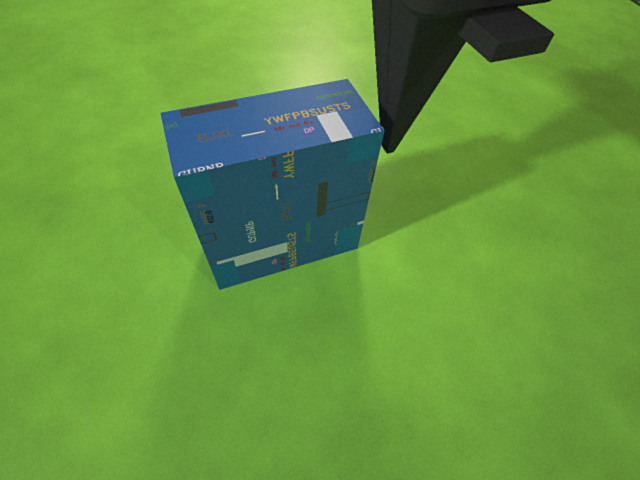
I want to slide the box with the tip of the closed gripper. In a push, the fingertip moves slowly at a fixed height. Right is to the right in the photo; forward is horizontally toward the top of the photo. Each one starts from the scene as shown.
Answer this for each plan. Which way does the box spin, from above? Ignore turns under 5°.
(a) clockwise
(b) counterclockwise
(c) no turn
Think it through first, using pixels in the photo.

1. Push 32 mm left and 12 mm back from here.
Center of mass: (277, 193)
Path: (387, 149) to (327, 163)
The line of the push goes through the center of mass.
That leaves almost no lever to turn it.
Answer: c

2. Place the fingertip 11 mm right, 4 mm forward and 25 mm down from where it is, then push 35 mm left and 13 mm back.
Center of mass: (277, 193)
Path: (397, 176) to (340, 191)
The line of the push goes through the center of mass.
That leaves almost no lever to turn it.
Answer: c
